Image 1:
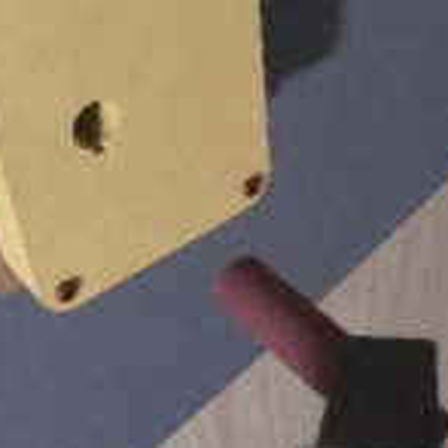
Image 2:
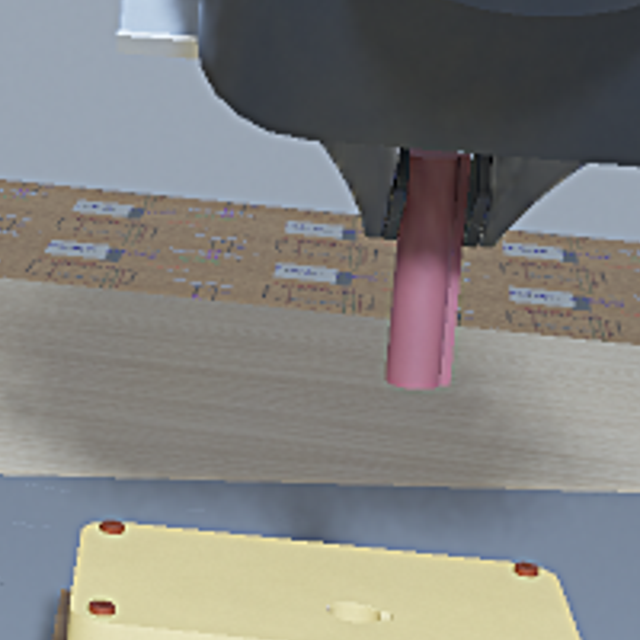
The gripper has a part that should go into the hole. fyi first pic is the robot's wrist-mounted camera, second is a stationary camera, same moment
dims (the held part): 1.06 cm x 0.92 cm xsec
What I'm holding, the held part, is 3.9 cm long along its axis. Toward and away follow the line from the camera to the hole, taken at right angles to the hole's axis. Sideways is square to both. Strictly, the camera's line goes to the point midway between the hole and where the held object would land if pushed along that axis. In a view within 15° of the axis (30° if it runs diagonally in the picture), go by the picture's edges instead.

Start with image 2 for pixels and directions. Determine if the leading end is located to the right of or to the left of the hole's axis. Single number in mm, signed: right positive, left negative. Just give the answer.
5.4
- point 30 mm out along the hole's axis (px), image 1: (197, 207)
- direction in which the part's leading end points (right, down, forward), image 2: [-0.03, 0.97, 0.24]
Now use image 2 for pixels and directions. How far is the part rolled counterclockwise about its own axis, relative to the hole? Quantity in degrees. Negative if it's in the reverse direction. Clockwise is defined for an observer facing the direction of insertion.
0
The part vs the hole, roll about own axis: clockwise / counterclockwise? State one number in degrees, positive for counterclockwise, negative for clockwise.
0
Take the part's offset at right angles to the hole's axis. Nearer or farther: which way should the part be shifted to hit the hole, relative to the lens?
Farther
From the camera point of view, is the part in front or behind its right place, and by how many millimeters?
In front, 1.9 mm
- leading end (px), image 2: (412, 381)
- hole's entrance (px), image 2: (355, 612)
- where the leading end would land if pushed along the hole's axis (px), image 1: (89, 154)
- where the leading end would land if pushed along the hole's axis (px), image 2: (386, 620)
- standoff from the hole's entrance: 42.6 mm
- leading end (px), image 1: (238, 281)
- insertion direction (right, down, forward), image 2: [-0.06, 0.98, 0.20]
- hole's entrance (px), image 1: (96, 125)
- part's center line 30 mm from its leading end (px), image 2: (428, 208)
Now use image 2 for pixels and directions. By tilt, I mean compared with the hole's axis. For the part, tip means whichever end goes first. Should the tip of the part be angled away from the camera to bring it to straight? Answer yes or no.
no
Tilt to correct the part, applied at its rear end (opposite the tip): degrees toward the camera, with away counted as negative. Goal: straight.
-3°
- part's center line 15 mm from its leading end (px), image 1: (303, 337)
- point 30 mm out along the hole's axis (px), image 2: (372, 446)
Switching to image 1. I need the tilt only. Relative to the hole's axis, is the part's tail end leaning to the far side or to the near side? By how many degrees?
near side, 2°
